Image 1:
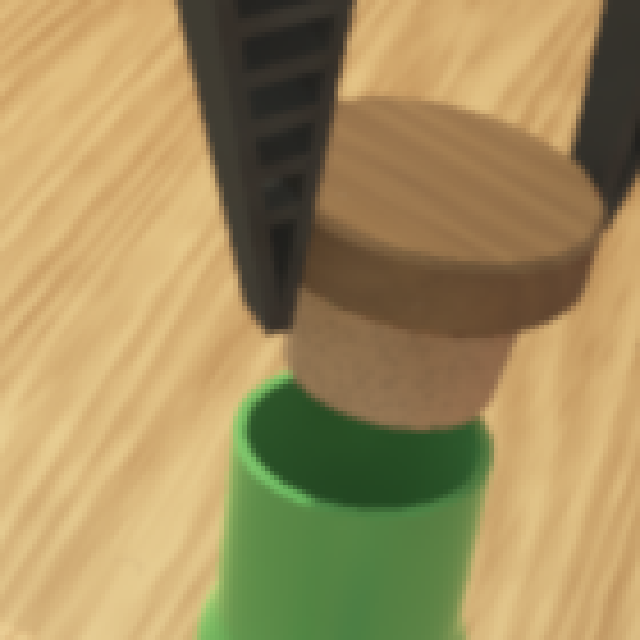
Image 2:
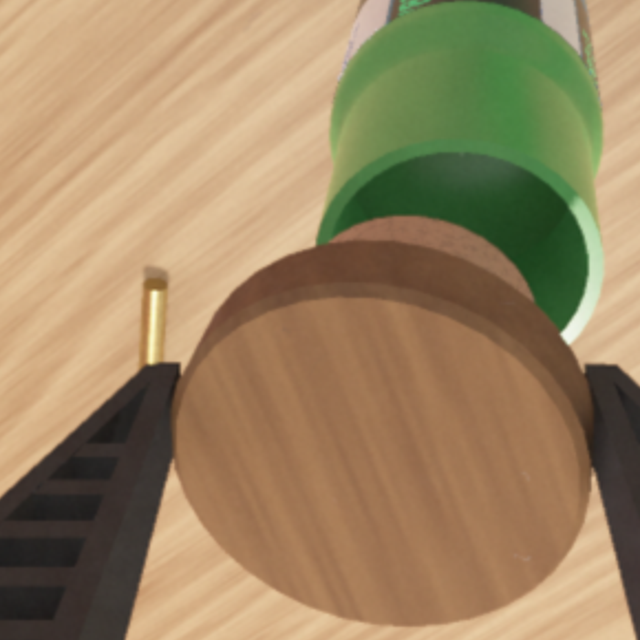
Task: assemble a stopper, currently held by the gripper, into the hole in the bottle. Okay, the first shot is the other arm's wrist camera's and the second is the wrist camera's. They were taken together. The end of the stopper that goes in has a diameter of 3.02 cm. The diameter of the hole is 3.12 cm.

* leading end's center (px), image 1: [389, 366]
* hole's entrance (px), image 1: [363, 437]
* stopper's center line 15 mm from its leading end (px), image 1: [416, 261]
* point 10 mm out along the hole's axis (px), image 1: [373, 371]
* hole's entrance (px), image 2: [457, 268]
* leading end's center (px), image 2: [416, 324]
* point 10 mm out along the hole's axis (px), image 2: [454, 314]
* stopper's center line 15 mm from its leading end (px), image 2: [393, 401]
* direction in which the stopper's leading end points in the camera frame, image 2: [0.17, -0.44, 0.88]
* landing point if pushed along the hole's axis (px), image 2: [420, 287]
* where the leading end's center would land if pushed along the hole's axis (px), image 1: [381, 417]

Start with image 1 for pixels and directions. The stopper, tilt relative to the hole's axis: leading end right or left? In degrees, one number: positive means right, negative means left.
-5

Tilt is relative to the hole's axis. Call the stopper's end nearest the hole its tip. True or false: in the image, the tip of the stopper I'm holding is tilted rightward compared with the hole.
False

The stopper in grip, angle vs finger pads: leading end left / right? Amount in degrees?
10 degrees left

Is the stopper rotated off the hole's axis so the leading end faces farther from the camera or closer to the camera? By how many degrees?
3 degrees closer

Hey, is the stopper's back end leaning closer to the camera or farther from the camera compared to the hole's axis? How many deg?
3 degrees farther

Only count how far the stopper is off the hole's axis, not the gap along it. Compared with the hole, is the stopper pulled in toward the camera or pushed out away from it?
Pushed out

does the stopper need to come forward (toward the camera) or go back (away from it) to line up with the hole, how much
forward, 5.0 mm

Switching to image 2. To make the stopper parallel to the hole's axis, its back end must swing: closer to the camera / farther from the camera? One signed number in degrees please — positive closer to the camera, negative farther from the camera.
0
